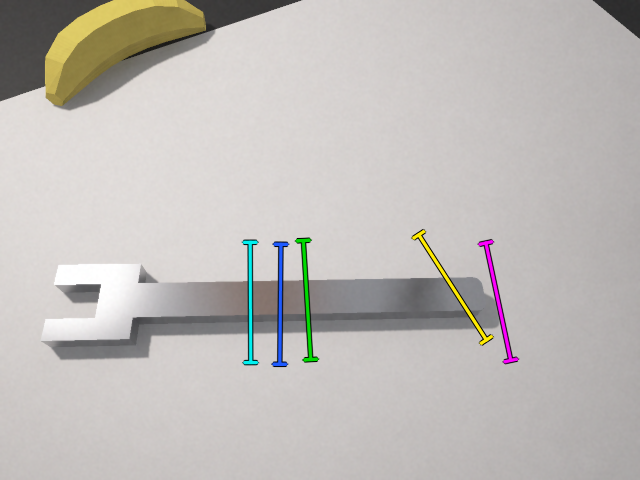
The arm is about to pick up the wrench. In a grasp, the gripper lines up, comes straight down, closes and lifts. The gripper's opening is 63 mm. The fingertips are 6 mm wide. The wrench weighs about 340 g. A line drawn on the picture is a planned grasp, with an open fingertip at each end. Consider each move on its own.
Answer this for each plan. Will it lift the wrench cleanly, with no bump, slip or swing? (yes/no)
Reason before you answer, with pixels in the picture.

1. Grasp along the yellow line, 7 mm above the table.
Open fingertips: (418, 234) and (486, 339)
Way in: clear.
The fingers overlap it by 3 mm from their tips.
Width at the pads: 19 mm
Once gripped, the pads press on it about 20° from head-on.
Weight: about 340 g
Center of mass: (251, 301), 103 mm horizontally from the middle of where it's gripped
That's more twist than the pads can resist.
Answer: no

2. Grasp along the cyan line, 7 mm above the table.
Open fingertips: (250, 242) and (250, 362)
Way in: clear.
The fingers overlap it by 3 mm from their tips.
Width at the pads: 17 mm
Once gripped, the pads press on it head-on.
Weight: about 340 g
Center of mass: (251, 301), 1 mm horizontally from the middle of where it's gripped
The pads can hold that.
Answer: yes

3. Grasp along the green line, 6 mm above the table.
Open fingertips: (303, 240) and (310, 359)
Way in: clear.
The fingers overlap it by 4 mm from their tips.
Width at the pads: 17 mm
Once gripped, the pads press on it head-on.
Weight: about 340 g
Center of mass: (251, 301), 27 mm horizontally from the middle of where it's gripped
The pads can hold that.
Answer: yes
